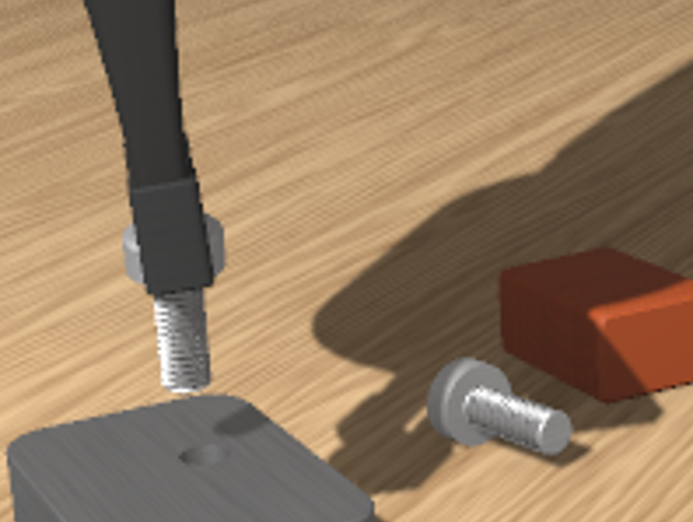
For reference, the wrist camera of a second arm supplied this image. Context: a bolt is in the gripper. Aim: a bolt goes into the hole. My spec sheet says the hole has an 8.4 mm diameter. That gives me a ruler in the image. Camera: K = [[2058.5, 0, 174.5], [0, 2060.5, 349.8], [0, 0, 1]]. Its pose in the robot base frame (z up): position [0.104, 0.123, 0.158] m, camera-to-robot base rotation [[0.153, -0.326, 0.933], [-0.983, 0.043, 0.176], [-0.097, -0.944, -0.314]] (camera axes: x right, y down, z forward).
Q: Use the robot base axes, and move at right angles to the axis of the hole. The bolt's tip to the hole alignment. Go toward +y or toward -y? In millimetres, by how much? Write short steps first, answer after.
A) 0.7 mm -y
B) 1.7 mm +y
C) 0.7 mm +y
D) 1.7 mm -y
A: Move to the right ≈ 1.7 mm, along [0.18, -0.98, 0.00]
Move away from the viewer ≈ -0.1 mm, along [0.98, 0.18, 0.00]
y: 1.7 × -0.98 + -0.1 × 0.18 = -1.7 mm
=> D

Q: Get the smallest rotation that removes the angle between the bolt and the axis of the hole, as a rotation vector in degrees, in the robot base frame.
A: [-2, 10, 0]

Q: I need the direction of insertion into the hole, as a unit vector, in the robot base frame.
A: [0.00, 0.00, -1.00]

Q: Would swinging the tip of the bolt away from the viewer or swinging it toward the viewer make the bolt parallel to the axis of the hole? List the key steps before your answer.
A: If it were straight, the bolt would be seen about 71° from end-on
It's seen about 60° from end-on
Its rear end leans 71 - 60 = 11° toward the viewer, so its tip points away from the viewer
=> Toward

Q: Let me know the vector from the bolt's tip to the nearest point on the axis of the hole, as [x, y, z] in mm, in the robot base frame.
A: [0.2, -1.7, 0.0]
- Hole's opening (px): (205, 455)
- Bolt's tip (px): (186, 382)
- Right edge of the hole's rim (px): (231, 452)
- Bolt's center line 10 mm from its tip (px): (181, 325)
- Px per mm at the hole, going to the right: 6.4
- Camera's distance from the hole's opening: 32.4 cm
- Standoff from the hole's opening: 12.3 mm
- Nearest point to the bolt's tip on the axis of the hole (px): (197, 381)
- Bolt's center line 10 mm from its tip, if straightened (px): (180, 320)
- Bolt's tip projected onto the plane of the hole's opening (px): (194, 455)
